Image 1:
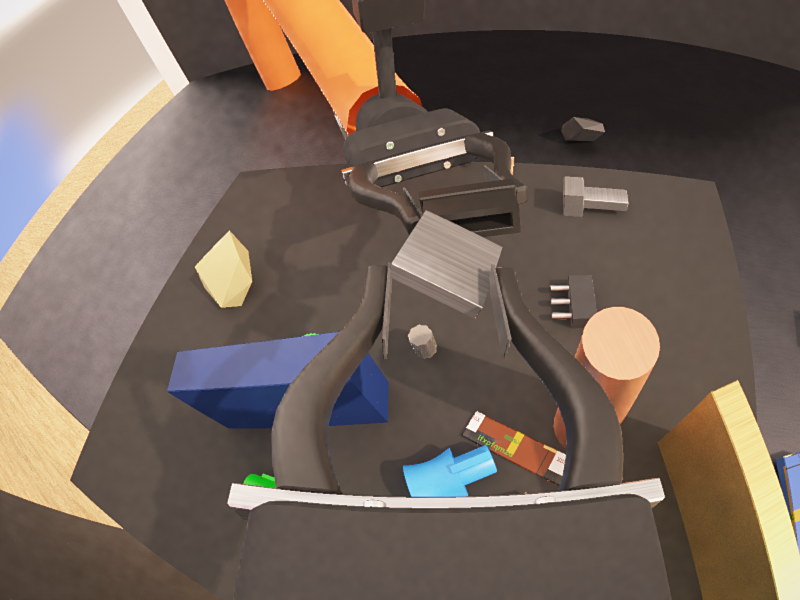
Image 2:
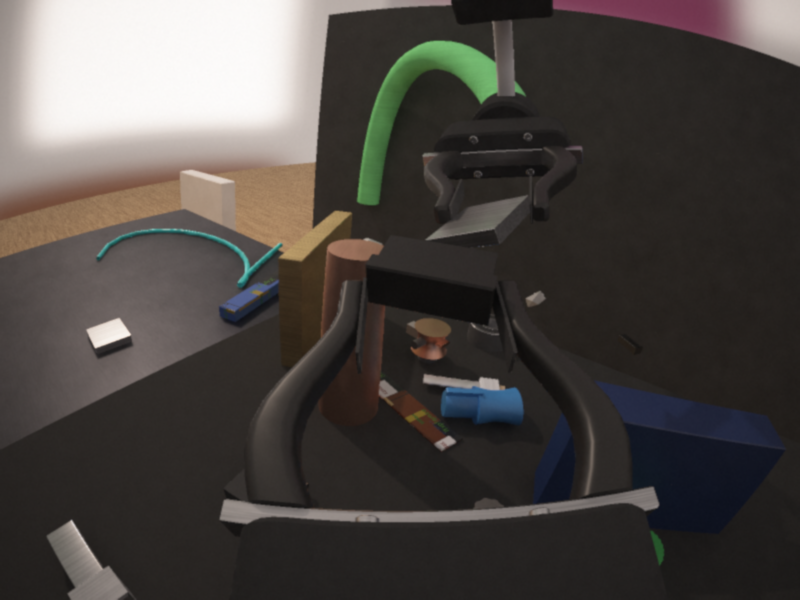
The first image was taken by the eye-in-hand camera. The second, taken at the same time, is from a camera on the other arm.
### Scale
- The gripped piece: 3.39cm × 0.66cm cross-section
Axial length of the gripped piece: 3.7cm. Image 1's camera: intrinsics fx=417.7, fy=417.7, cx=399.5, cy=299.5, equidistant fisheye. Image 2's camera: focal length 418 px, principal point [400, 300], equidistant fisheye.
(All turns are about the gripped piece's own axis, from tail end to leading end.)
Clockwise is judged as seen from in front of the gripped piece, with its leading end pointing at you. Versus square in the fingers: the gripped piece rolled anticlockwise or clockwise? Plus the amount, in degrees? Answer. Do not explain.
16 degrees anticlockwise

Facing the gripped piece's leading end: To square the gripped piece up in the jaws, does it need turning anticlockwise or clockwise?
Clockwise

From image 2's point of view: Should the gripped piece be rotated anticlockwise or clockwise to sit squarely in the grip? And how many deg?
16 degrees clockwise

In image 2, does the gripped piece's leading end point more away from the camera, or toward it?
Toward

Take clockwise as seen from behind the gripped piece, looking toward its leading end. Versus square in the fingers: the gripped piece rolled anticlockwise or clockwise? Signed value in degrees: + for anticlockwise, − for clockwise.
-16
